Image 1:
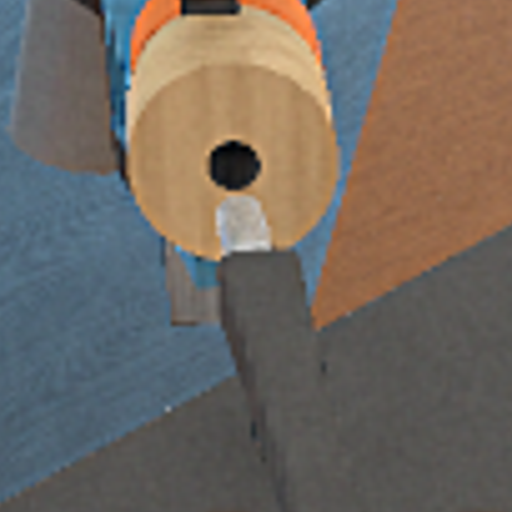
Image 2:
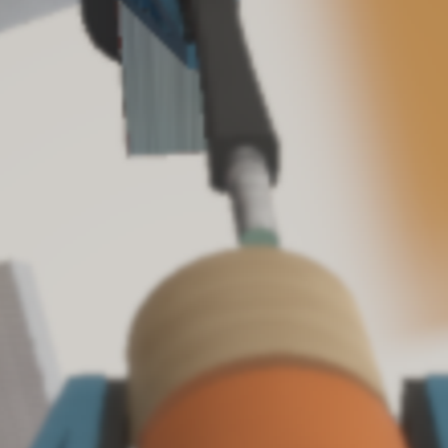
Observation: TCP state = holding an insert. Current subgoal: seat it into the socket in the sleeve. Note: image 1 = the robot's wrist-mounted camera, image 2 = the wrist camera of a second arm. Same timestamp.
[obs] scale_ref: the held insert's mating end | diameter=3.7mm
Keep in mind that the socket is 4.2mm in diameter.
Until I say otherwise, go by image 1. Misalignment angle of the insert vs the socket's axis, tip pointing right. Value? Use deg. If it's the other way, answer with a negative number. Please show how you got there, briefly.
Tip at (239, 215)
30 mm back along its center line: (299, 433)
If it were straight, that would be at (257, 437)
The difference has a component of 42.1 px right
At about 15.61 px/mm, that's 42.1 / 15.61 = 2.7 mm
Its tail end leans asin(2.7 / 30) = 5° that way, so its tip points left
Answer: -5

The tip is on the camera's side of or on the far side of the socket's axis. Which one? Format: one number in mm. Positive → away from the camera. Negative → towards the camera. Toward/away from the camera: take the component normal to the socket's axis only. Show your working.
Image 1: tip at (239, 215), socket at (233, 166)
Image 2: tip at (259, 244), socket at (245, 349)
Let g be the gap along the axis, d the offset away from image 1's camera, and s the offset to the right in image 1
s ≈ 0.1 mm
In image 1 it looks 3.7 mm out along the axis: 0.43 g + 0.9 d = 3.7
In image 2 it looks 8.4 mm out along the axis: 0.6 g + 0.15 d + 0.78 s = 8.4
Solving: g = 14.6 mm, d = -2.9 mm
Answer: -2.9
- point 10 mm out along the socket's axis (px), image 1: (238, 221)
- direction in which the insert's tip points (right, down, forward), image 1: [-0.18, -0.67, 0.72]
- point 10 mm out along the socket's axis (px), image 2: (231, 275)
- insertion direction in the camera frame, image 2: [0.11, 0.66, -0.75]
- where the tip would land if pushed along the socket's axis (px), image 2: (283, 347)
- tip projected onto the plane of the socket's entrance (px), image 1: (232, 134)

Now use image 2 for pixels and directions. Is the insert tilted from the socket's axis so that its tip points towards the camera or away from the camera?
away

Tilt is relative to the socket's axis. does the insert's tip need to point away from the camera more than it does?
no
